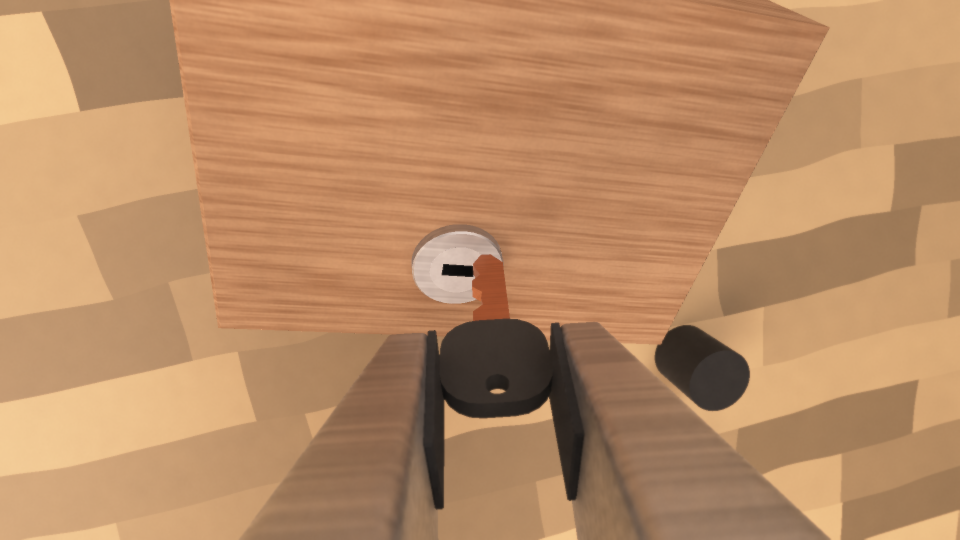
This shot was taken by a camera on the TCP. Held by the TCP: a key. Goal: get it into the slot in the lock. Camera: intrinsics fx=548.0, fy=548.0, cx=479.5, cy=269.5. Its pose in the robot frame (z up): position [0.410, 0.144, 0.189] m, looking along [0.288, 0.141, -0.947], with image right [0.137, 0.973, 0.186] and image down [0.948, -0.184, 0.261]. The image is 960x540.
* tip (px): (485, 259)
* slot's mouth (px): (458, 270)
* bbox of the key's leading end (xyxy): [480, 254, 490, 265]
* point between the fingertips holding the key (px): (494, 360)
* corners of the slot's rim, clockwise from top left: (443, 263), (475, 265), (473, 277), (441, 275)
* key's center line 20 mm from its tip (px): (491, 325)
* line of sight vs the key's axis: 37 degrees
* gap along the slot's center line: 3.3 mm
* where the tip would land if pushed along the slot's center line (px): (483, 250)

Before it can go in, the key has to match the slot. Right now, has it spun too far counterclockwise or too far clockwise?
counterclockwise

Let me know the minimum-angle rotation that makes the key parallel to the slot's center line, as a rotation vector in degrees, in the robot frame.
[-4, 0, 2]

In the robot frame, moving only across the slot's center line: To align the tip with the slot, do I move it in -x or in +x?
+x

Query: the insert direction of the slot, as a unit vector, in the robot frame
[-0.38, 0.10, -0.92]

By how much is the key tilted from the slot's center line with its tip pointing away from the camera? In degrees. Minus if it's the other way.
1

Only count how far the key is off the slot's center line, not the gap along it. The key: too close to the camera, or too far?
Too close

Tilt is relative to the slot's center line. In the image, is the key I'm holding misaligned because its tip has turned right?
Yes

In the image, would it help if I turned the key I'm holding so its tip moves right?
No
